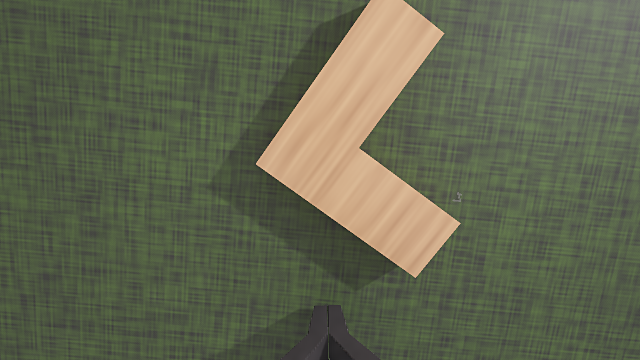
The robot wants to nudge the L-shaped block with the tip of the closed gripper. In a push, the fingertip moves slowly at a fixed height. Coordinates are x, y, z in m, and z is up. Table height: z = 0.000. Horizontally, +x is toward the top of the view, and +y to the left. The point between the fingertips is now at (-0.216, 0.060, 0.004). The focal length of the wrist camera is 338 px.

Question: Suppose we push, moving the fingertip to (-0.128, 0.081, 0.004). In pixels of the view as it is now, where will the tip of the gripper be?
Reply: (272, 102)

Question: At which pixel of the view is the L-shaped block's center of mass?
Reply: (361, 145)

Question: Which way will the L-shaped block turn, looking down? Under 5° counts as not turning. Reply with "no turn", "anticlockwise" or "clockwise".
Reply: clockwise
